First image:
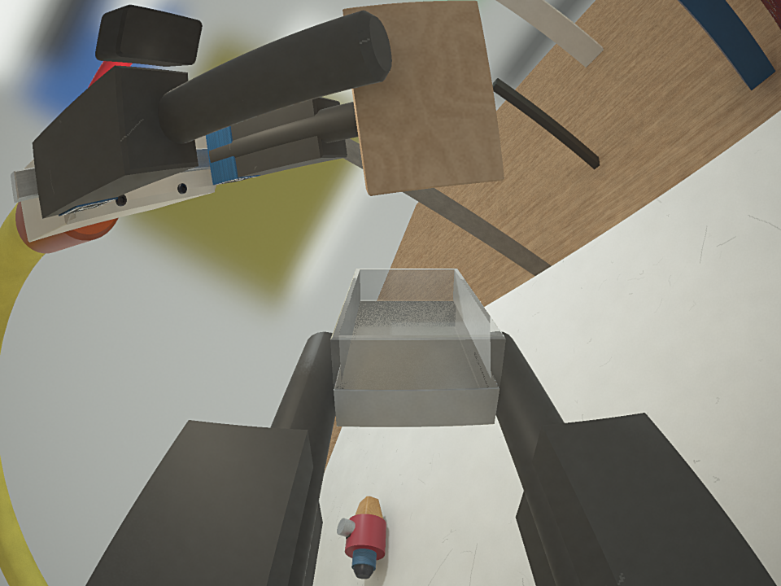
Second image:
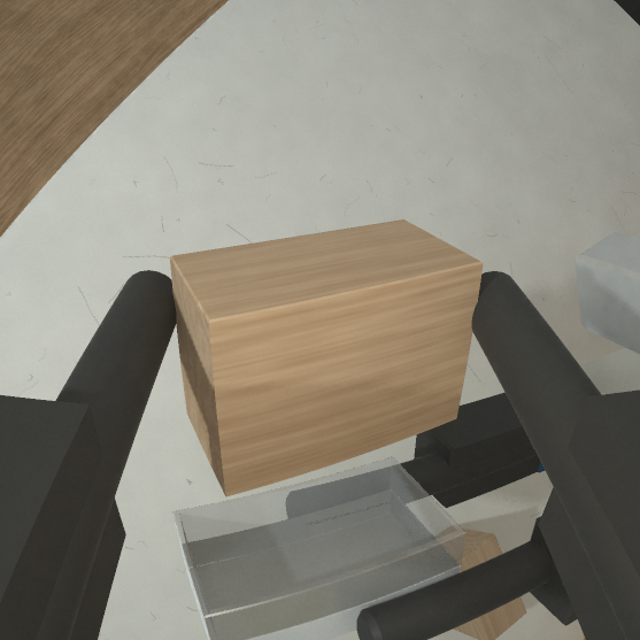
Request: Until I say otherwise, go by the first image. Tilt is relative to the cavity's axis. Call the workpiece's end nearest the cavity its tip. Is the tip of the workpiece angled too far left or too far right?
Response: Too far right

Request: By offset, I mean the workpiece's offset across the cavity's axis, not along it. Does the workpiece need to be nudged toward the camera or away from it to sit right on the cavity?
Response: Away from it

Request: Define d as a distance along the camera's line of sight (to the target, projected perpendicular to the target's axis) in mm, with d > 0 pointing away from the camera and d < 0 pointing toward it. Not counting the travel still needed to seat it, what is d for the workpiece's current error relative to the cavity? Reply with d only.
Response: -3.5

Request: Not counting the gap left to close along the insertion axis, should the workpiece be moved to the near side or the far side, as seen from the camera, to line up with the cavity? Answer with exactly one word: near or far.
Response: far

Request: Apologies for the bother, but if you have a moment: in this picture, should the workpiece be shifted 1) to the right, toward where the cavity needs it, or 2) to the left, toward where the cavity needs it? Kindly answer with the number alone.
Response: 2
